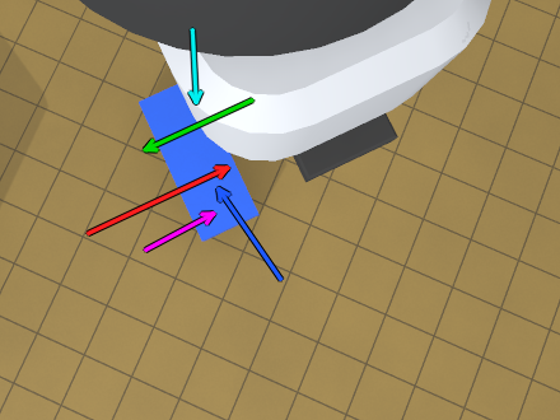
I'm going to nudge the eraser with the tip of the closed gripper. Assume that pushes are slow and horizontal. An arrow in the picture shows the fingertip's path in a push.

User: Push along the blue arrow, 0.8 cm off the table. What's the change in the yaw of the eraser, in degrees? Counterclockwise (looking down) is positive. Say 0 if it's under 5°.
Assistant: 0
